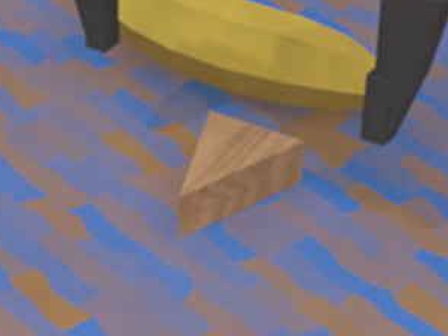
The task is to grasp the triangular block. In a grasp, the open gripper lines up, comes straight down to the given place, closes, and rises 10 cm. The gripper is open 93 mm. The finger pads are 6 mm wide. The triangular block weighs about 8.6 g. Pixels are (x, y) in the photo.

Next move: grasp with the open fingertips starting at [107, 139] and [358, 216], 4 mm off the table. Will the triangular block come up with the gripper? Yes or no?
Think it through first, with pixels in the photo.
Way in: clear.
The fingers overlap it by 12 mm from their tips.
Width at the pads: 26 mm
Once gripped, the pads press on it about 20° from head-on.
Weight: about 8.6 g
Center of mass: [230, 169], 1 mm horizontally from the middle of where it's gripped
The pads can hold that.
Answer: Yes
